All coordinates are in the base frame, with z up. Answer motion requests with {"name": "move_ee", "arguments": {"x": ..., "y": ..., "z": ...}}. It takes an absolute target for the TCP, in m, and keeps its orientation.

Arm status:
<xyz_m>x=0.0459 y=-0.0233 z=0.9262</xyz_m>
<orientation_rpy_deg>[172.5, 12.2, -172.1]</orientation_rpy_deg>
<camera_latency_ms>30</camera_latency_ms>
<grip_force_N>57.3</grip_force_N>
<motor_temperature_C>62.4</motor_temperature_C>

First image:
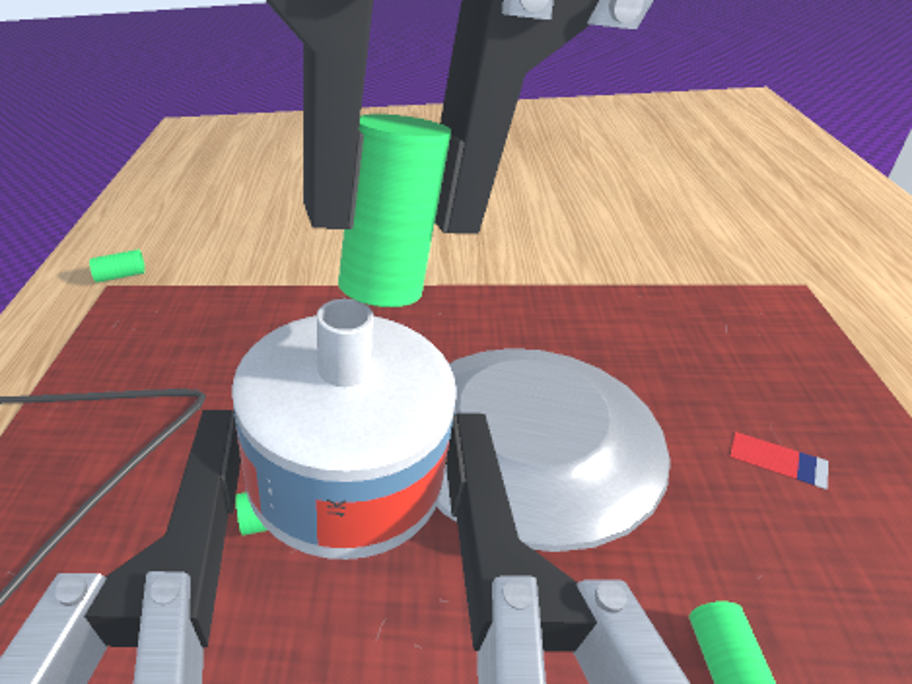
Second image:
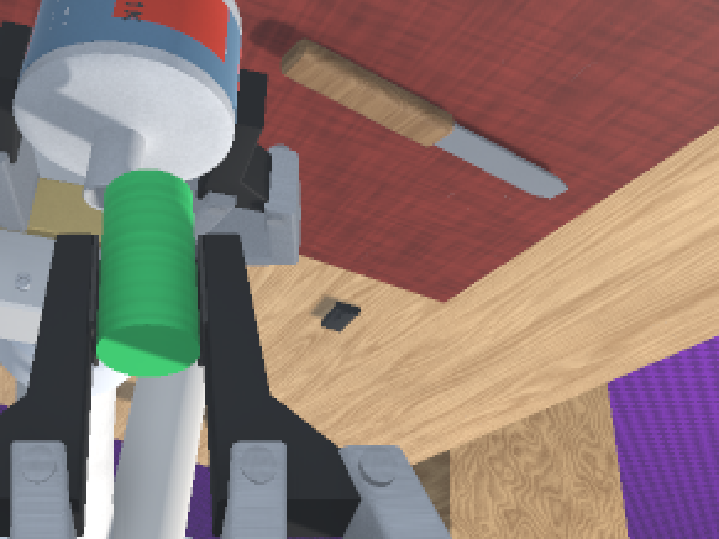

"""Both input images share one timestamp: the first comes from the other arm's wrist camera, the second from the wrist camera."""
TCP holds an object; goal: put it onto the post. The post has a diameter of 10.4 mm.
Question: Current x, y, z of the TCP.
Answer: x=0.0459 y=-0.0233 z=0.9262
